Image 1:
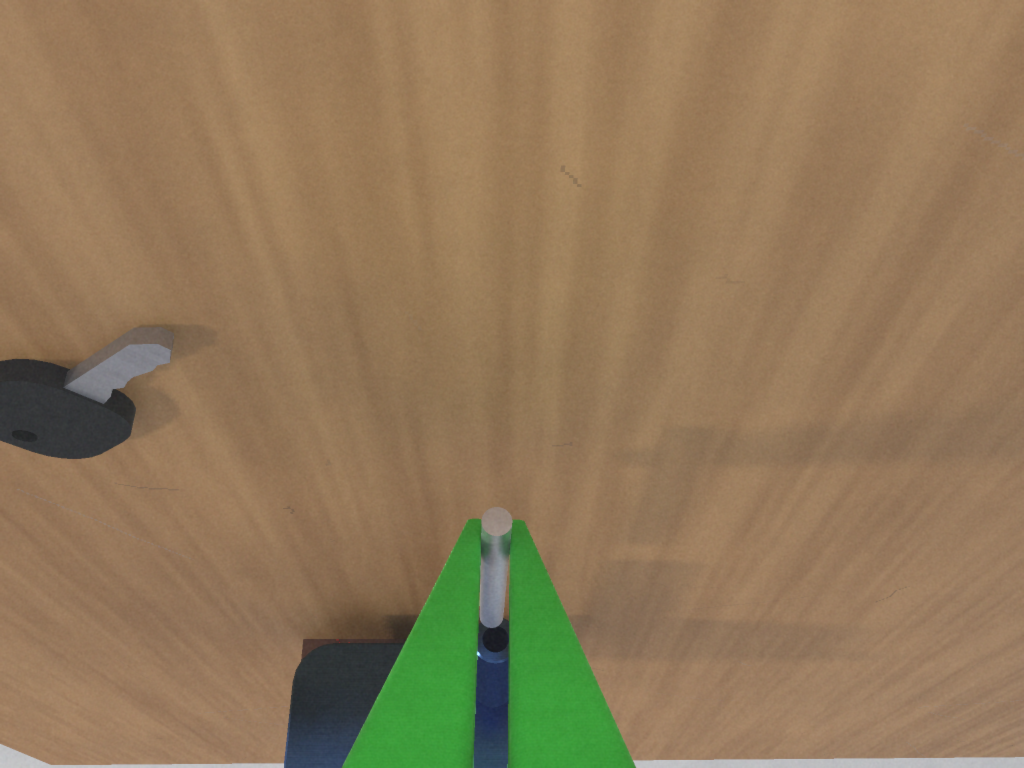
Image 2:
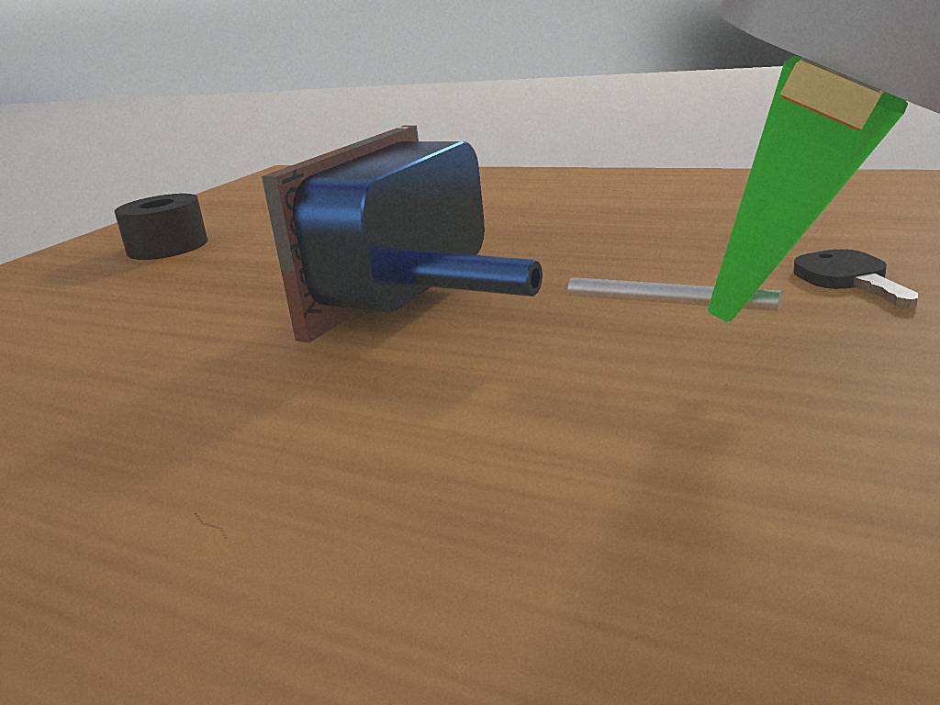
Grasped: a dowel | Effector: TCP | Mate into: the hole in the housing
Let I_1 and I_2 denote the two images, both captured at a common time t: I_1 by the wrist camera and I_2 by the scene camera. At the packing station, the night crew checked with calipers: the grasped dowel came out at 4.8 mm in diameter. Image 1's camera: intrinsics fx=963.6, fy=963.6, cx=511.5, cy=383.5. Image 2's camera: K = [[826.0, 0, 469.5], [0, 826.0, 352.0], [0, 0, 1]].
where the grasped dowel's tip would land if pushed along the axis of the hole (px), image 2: (537, 283)
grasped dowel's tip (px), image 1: (491, 616)
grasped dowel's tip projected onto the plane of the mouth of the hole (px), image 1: (491, 630)
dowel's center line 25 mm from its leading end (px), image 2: (666, 293)
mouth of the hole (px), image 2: (535, 278)
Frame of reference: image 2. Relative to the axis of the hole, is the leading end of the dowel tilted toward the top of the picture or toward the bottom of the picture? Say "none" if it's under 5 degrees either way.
none
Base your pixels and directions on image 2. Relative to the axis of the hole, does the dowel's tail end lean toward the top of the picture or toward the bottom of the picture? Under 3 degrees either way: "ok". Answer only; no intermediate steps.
ok
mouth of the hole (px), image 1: (495, 639)
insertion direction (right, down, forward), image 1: [-0.03, 0.51, 0.86]
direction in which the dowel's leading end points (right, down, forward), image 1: [-0.03, 0.49, 0.87]
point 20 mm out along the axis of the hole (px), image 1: (497, 609)
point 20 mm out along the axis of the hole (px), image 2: (607, 284)
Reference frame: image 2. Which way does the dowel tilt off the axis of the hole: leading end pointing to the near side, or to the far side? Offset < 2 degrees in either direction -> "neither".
neither
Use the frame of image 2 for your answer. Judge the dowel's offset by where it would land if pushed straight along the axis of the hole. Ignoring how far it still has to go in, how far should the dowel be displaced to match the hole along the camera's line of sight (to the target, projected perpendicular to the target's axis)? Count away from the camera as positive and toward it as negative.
-2 mm
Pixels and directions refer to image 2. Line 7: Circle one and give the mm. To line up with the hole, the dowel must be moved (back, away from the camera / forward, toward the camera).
Forward, toward the camera, 2 mm
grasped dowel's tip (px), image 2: (571, 286)
